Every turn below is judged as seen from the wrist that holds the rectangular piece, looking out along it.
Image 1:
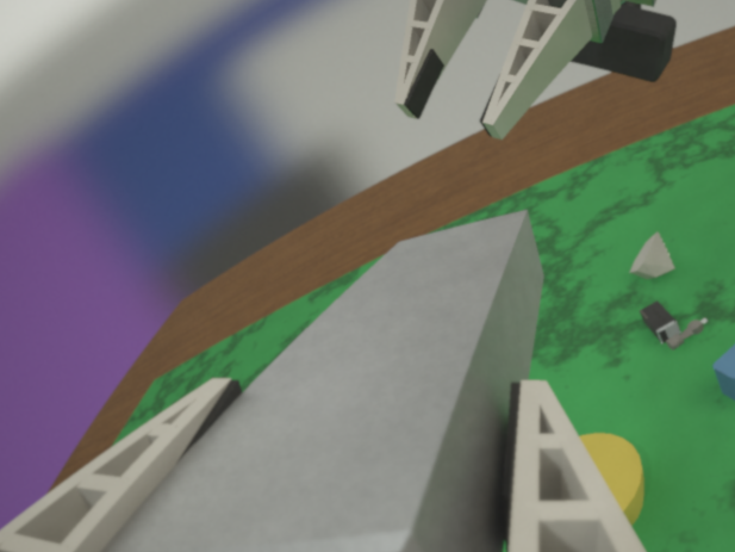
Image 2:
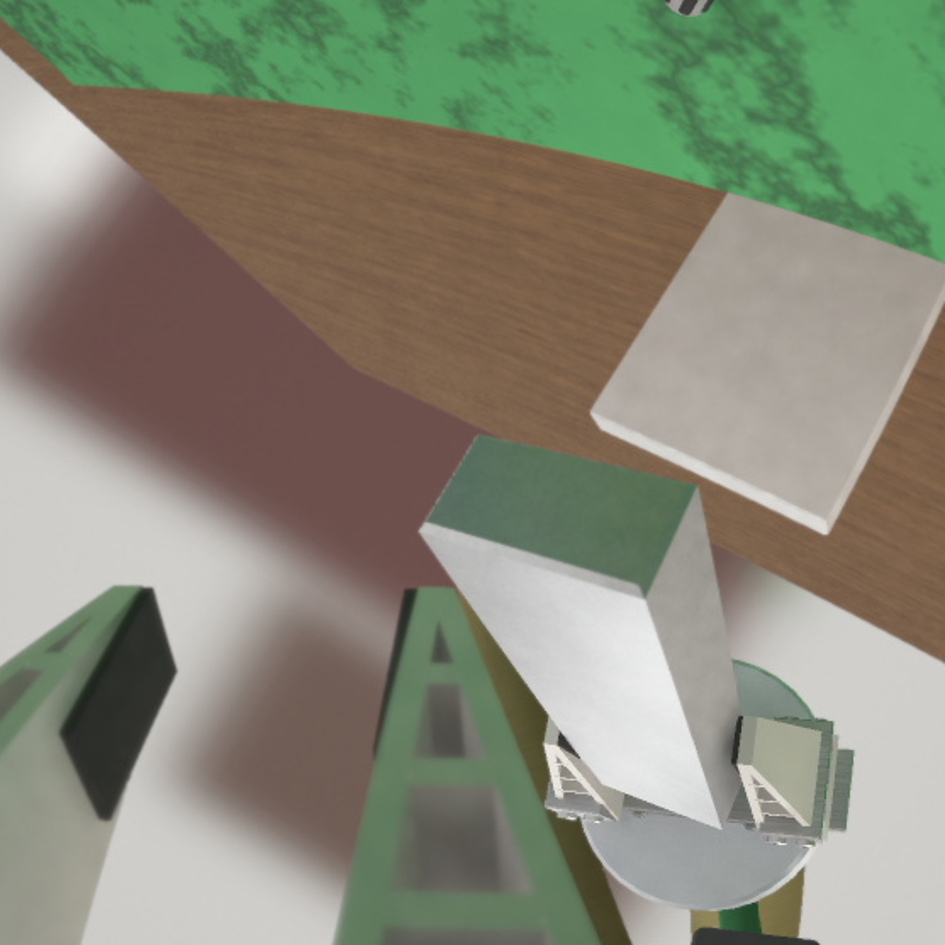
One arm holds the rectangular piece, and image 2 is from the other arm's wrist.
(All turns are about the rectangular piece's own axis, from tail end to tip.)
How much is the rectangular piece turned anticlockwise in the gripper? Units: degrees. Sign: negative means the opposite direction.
14
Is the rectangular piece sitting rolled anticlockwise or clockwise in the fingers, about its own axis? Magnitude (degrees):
Anticlockwise, 14°
